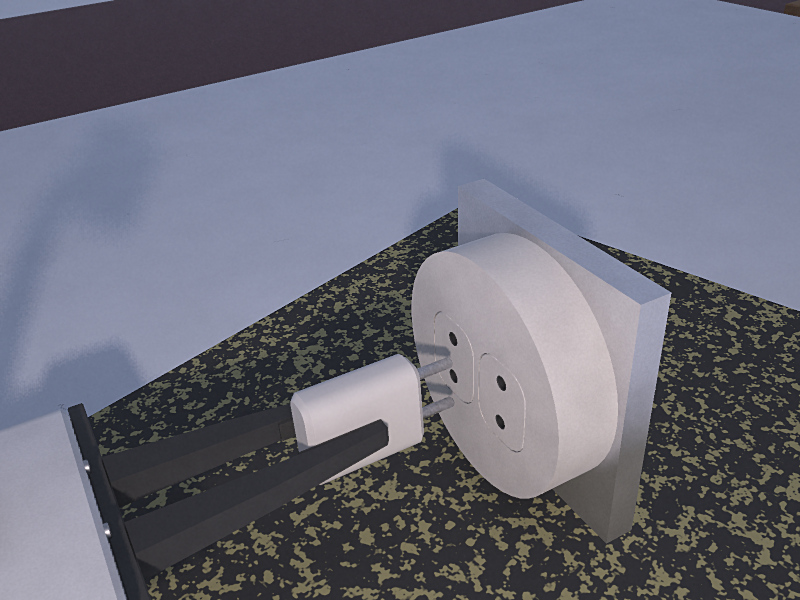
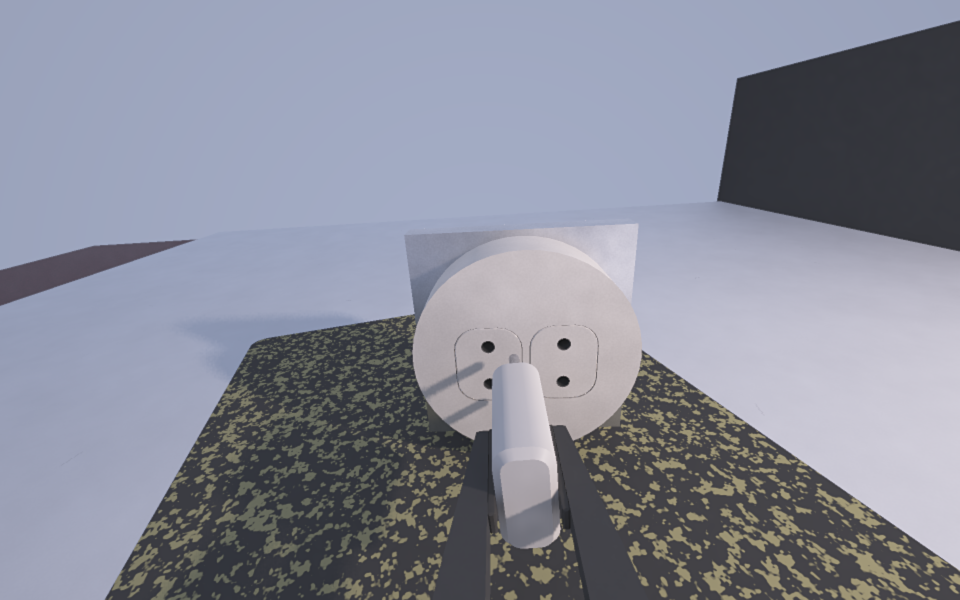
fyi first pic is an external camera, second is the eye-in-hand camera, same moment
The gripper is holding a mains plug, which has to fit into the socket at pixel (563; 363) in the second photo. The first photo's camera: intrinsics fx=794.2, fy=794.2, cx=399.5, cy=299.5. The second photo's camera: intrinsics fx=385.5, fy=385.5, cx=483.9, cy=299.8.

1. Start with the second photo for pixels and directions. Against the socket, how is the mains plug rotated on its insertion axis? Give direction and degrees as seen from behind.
Anticlockwise 3°
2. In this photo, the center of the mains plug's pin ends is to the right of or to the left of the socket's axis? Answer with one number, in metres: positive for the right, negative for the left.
-0.0215
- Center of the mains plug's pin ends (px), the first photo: [451, 381]
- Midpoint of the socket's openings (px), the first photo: [500, 403]
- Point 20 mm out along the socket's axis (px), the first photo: [455, 422]
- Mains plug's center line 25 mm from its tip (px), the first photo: [395, 404]
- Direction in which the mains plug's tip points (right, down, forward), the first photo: [0.87, -0.30, 0.39]
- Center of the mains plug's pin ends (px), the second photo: [515, 377]
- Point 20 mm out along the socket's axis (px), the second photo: [572, 389]
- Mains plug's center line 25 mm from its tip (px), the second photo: [519, 415]
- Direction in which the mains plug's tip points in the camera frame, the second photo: [0.02, -0.37, 0.93]
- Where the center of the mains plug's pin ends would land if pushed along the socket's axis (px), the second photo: [514, 366]
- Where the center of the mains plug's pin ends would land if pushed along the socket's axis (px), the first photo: [468, 374]
